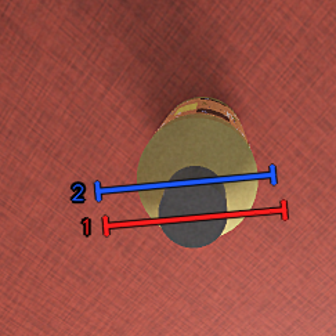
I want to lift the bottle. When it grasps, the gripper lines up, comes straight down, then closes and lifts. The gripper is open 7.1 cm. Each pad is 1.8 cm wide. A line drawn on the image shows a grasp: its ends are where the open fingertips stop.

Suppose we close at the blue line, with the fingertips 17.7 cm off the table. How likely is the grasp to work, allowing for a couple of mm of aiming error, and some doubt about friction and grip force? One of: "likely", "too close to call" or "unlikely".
likely
